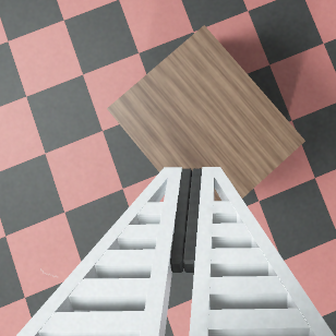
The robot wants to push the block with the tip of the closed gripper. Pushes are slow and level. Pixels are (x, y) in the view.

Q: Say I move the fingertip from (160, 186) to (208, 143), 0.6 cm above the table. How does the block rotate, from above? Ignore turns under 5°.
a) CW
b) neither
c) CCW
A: c
